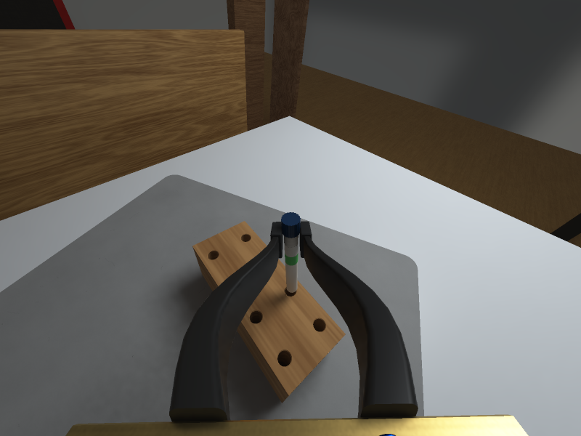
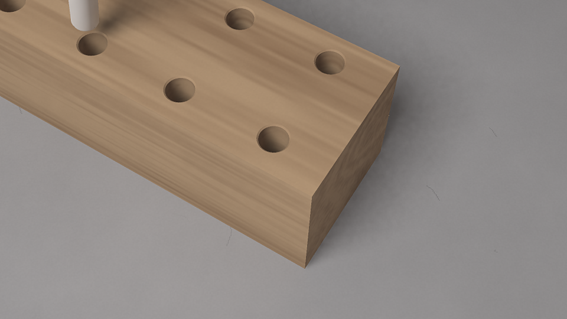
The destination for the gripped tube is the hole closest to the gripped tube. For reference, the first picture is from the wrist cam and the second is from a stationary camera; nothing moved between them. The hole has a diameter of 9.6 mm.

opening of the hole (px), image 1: x=290, y=290
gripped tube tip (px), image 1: x=291, y=288
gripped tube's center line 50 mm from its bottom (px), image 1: x=291, y=250
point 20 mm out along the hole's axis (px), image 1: x=293, y=279
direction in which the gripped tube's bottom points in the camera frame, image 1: [0.01, 0.72, 0.69]
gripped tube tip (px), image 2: x=85, y=21
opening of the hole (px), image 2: x=92, y=43
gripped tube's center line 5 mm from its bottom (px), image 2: x=84, y=11
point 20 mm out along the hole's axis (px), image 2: x=80, y=1
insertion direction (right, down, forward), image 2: [-0.02, 0.52, 0.85]
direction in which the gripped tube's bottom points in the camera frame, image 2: [-0.14, 0.52, 0.84]
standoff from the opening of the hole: 8.7 mm
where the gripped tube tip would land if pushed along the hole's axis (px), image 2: x=90, y=39
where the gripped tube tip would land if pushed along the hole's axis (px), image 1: x=290, y=292

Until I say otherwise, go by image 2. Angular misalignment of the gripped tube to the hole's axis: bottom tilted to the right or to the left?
left

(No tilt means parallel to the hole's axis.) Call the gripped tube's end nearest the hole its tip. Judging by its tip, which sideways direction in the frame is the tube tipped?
Left

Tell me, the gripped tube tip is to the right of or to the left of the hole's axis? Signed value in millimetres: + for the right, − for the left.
-0.3

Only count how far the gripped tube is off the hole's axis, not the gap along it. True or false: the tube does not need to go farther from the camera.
True

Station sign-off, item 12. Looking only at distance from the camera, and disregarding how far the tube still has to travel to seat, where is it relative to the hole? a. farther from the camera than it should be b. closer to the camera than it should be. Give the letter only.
a

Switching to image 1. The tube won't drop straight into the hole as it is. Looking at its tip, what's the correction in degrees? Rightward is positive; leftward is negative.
-7°
